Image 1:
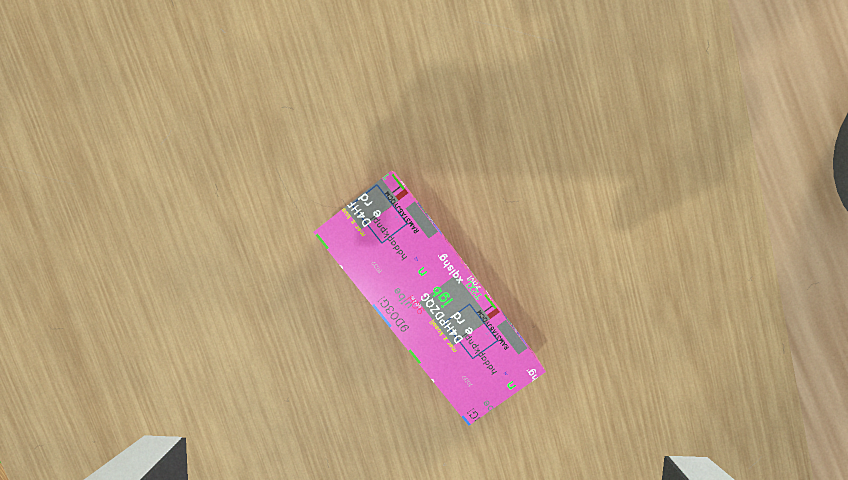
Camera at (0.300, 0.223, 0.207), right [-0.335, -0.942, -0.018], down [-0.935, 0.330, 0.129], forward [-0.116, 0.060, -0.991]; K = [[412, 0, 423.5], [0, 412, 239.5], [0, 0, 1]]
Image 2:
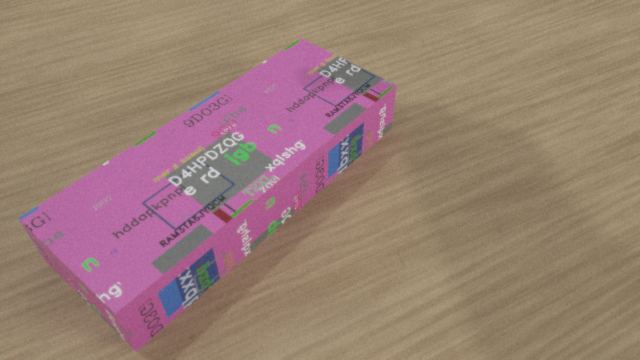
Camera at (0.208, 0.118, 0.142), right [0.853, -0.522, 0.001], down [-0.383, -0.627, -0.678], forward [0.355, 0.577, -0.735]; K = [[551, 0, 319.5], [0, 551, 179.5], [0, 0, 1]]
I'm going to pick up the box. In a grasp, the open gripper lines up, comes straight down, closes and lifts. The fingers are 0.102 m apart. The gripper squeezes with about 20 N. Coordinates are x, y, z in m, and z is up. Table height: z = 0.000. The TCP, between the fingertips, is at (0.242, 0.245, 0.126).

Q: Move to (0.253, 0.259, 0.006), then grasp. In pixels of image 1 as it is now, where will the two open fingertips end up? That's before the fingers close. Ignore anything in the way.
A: (294, 295) and (496, 302)

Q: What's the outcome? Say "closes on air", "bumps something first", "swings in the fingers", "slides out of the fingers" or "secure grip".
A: bumps something first

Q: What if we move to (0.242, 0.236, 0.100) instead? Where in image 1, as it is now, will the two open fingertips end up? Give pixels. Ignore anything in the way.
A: (273, 394) and (641, 408)
